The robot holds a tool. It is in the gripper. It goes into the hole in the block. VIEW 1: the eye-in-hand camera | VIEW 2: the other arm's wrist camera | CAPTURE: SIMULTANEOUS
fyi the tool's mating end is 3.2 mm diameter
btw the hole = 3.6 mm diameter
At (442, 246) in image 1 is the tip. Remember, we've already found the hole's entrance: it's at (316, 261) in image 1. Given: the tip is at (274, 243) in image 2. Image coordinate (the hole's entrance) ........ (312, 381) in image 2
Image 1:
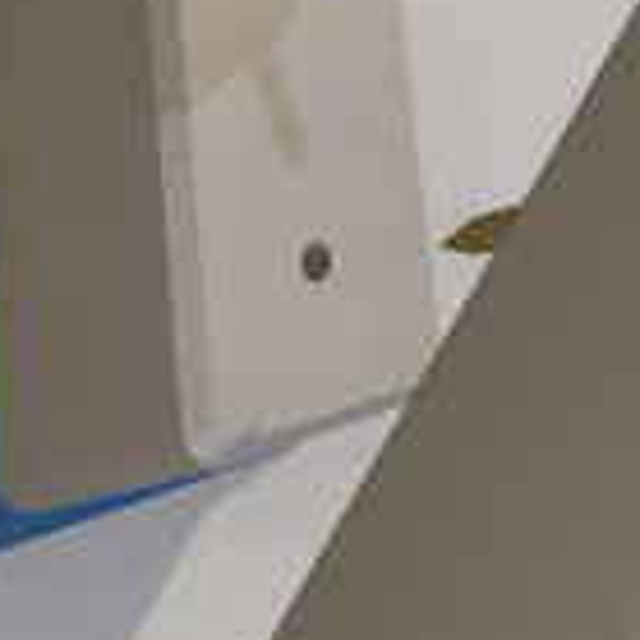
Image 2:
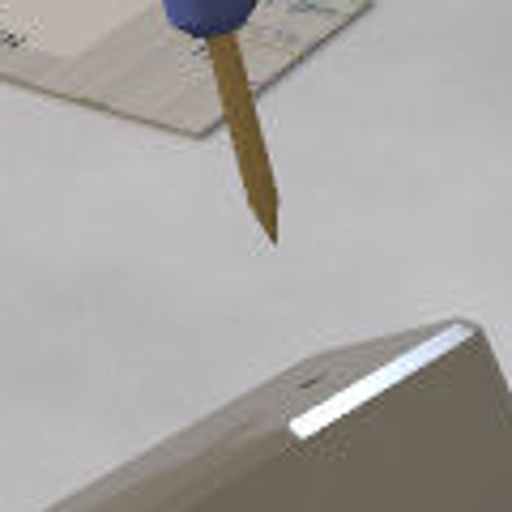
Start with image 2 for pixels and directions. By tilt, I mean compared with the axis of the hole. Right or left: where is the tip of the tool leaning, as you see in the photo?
left

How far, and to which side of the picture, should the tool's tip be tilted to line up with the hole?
9° to the right

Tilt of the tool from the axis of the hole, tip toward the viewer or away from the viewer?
Away

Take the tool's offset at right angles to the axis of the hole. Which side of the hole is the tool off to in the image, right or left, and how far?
Right, 2 mm

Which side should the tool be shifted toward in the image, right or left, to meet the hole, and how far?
Left, 2 mm

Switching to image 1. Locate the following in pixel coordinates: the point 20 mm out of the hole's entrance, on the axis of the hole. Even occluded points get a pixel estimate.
(502, 212)

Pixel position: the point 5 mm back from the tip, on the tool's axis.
(478, 235)

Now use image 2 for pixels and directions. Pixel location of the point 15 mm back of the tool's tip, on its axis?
(239, 108)

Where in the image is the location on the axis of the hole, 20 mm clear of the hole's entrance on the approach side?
(234, 208)

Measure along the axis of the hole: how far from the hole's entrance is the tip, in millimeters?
15 mm

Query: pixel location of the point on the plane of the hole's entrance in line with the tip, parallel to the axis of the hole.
(333, 373)

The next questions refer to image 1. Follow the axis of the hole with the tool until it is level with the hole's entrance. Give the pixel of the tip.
(302, 282)
